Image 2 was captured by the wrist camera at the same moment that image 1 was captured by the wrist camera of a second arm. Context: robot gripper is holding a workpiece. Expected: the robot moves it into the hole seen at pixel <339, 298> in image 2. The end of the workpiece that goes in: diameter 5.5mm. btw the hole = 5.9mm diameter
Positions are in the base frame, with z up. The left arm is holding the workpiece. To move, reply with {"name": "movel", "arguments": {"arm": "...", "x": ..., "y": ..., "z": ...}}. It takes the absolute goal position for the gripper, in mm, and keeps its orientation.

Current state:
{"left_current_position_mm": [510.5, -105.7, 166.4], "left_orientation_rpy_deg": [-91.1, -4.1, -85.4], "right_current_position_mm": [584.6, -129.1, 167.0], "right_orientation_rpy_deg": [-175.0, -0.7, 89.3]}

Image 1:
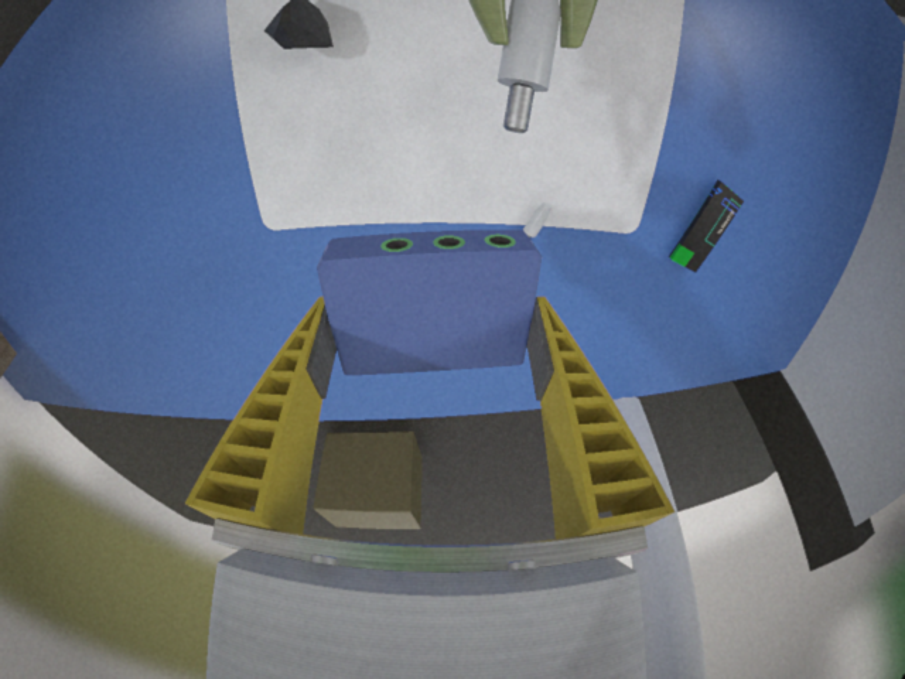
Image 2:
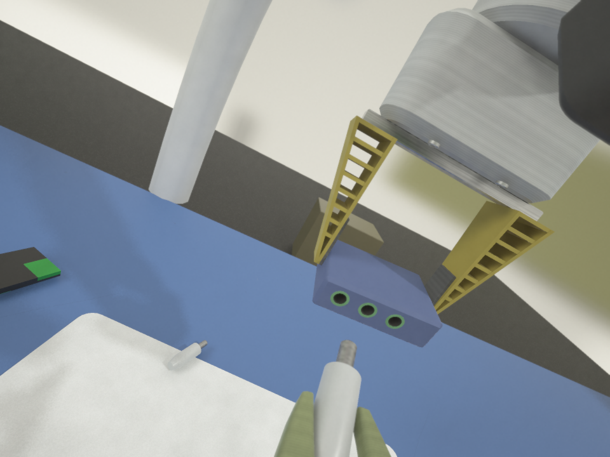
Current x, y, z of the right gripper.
[584.6, -129.1, 167.0]
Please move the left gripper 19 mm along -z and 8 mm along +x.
{"name": "movel", "arguments": {"arm": "left", "x": 518.5, "y": -105.7, "z": 147.4}}
